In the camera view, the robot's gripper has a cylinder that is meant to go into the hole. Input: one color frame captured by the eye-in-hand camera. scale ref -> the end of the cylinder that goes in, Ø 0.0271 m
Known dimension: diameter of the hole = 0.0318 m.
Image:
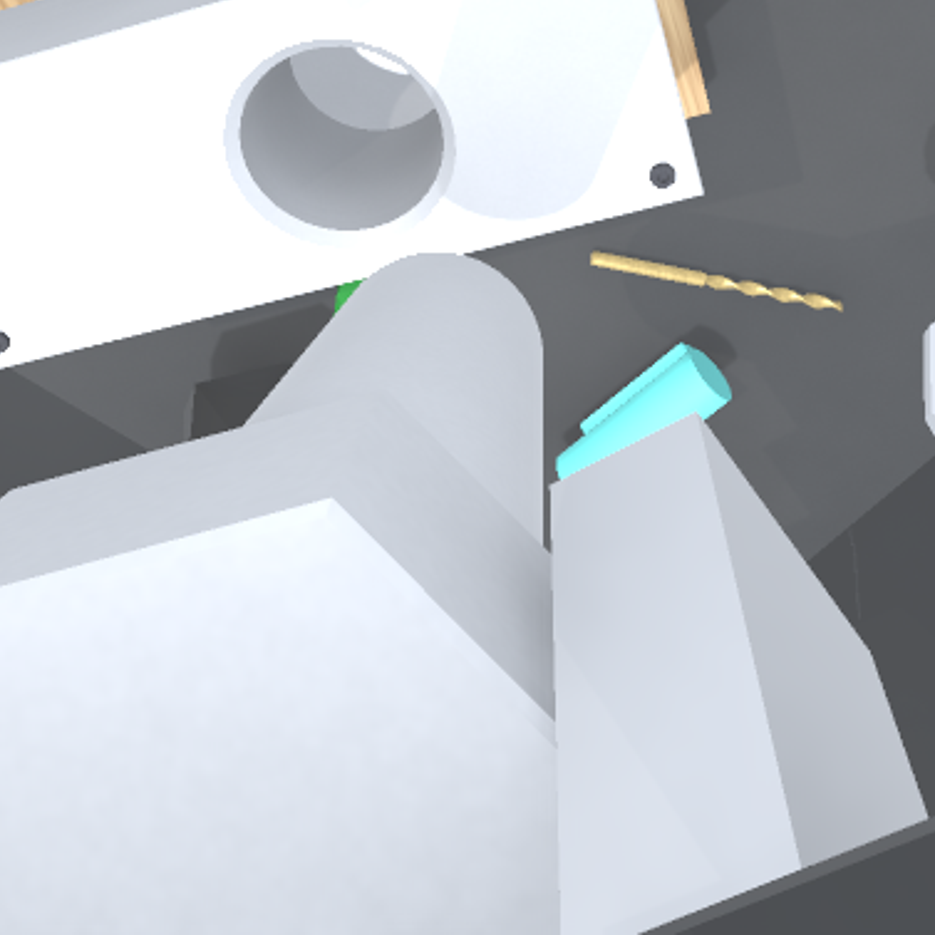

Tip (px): x=437, y=358
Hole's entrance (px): x=339, y=147
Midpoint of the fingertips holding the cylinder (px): x=352, y=711
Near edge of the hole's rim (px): x=358, y=53
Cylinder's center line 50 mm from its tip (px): x=371, y=539
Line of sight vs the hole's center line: 27.8 degrees
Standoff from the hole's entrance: 34.1 mm

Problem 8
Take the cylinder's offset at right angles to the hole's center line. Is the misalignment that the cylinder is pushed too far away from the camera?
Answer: Yes

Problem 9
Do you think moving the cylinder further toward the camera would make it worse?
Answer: No

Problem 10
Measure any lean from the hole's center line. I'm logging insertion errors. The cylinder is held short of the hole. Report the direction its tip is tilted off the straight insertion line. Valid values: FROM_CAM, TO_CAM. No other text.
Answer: FROM_CAM

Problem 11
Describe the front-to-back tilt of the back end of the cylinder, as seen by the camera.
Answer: Leaning toward the camera
